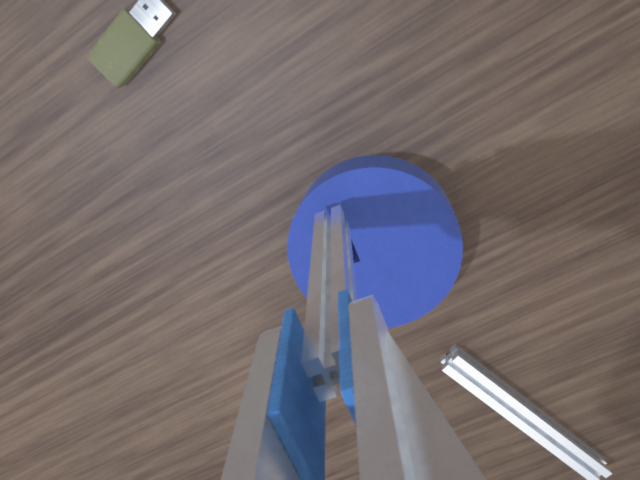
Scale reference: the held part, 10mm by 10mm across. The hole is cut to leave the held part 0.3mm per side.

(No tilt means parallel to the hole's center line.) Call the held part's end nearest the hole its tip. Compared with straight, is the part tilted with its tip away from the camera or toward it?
It's tilted with its tip away from the camera.
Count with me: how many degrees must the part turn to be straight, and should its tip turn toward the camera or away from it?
1.9 degrees, toward the camera.
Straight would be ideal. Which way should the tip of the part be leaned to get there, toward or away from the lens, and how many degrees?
Toward the lens, 1.9°
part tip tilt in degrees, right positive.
-5.0
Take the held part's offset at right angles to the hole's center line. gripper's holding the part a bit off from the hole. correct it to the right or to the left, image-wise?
to the right
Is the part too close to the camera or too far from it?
Too close
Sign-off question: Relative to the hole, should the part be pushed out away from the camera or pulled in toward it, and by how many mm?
Out away from the camera, 15 mm
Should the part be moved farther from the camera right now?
Yes
